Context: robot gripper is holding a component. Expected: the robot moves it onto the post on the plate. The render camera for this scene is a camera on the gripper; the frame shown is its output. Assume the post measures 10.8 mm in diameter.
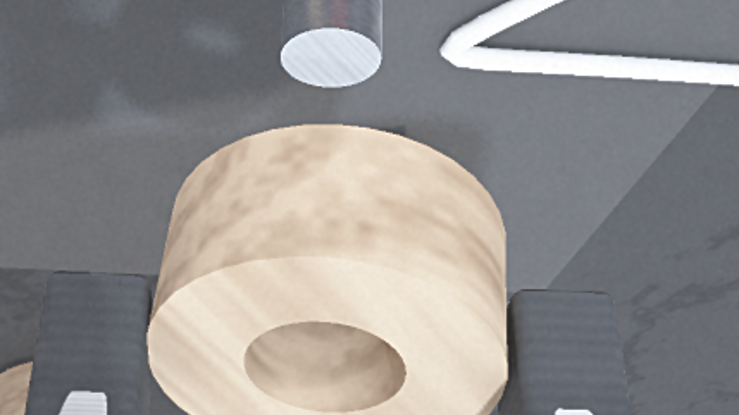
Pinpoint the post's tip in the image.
(330, 58)
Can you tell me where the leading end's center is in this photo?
(337, 238)
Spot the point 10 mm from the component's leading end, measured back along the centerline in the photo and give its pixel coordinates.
(329, 320)
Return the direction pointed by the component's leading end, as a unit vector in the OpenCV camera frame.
[0.10, -0.76, 0.64]
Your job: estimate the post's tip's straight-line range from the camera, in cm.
13.7 cm
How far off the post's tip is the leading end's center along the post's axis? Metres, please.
0.0218 m
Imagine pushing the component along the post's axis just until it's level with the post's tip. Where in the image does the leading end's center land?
(339, 58)
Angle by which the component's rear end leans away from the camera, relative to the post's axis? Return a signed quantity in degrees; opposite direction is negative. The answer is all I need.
-11.9
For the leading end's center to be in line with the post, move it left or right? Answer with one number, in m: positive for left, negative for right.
0.0010
